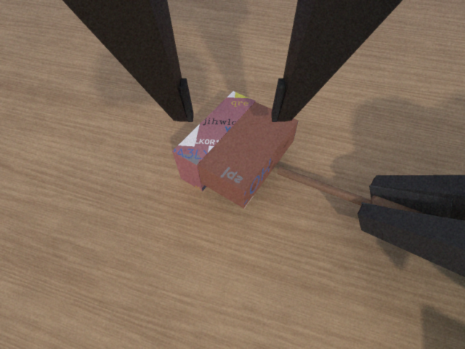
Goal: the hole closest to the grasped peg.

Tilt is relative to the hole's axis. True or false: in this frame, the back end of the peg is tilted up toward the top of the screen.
True

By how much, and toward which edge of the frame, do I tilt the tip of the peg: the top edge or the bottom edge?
6.5° toward the top edge

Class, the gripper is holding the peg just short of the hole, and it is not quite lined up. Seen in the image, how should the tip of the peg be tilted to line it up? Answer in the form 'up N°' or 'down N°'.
up 6.5°
